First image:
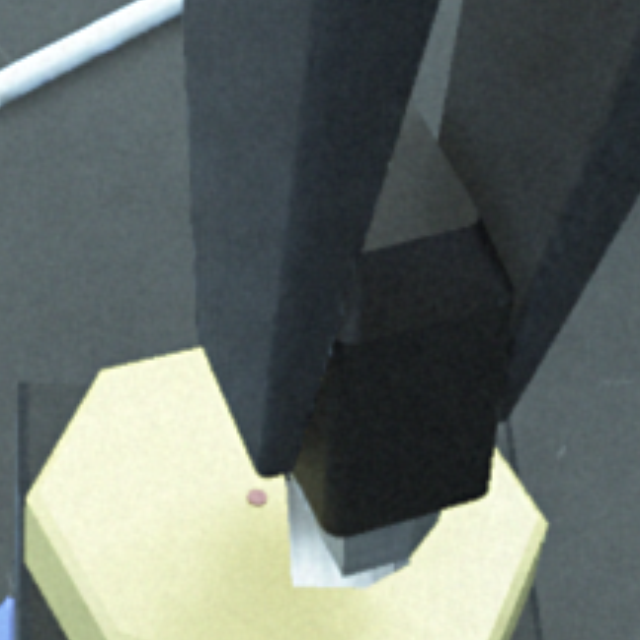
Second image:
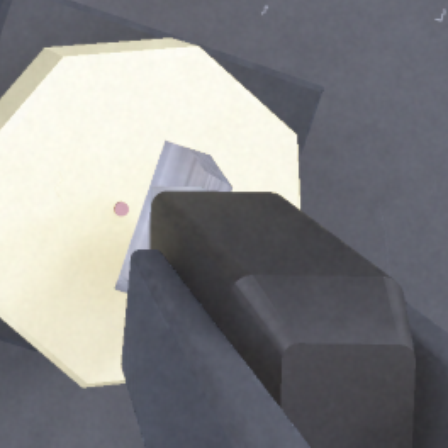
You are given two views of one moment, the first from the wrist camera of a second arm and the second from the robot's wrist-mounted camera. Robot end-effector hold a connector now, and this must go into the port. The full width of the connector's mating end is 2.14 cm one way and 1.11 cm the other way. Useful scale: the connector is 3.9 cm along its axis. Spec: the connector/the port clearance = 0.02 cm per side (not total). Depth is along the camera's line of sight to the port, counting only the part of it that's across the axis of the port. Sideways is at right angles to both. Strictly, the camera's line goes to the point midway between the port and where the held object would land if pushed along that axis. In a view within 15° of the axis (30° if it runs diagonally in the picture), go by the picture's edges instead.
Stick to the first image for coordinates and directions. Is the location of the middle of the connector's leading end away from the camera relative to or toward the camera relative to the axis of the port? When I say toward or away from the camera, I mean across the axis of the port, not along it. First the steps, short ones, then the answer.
The first image: tip at (353, 479), port at (345, 503)
The second image: tip at (190, 266), port at (177, 226)
Let g be the gap along the axis, d the offset away from the first image's camera, and s the offset to the right in the first image
s ≈ 0.3 mm
In the first image it looks 2.4 mm out along the axis: 0.7 g + 0.71 d = 2.4
In the second image it looks 3.1 mm across the axis (down is positive): -0.99 d - 0.12 s = 3.1
Solving: g = 6.6 mm, d = -3.2 mm
Answer: toward

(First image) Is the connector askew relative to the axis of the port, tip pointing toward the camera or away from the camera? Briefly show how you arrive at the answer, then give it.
Tip at (353, 479)
20 mm back along its center line: (361, 328)
If it were straight, that would be at (380, 317)
The difference has a component of 12.7 px toward the camera
At about 7.78 px/mm, that's 12.7 / 7.78 = 1.6 mm
Its tail end leans asin(1.6 / 20) = 5° that way, so its tip points away from the camera
Answer: away

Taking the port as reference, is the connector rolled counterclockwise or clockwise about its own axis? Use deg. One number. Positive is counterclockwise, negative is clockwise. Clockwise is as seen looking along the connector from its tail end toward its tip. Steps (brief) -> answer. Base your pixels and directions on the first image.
Across its tip, its midline runs from (297, 494) to (408, 463)
Matched to the port, that would run from (293, 479) to (412, 478)
So it's rolled about 19° counterclockwise
Answer: +19

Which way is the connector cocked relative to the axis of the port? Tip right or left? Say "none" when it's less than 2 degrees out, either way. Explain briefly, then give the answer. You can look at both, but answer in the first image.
Tip at (353, 479)
20 mm back along its center line: (361, 328)
If it were straight, that would be at (380, 317)
The difference has a component of 16.6 px left
At about 11.57 px/mm, that's 16.6 / 11.57 = 1.4 mm
Its tail end leans asin(1.4 / 20) = 4° that way, so its tip points right
Answer: right
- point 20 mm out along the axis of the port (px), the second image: (253, 283)
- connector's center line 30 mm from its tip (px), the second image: (296, 388)
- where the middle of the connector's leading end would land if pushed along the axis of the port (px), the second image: (168, 248)
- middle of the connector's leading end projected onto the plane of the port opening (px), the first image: (345, 527)

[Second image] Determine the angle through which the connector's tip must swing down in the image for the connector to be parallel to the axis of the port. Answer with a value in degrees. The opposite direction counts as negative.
+5

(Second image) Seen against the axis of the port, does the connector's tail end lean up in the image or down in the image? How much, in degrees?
down, 5 degrees
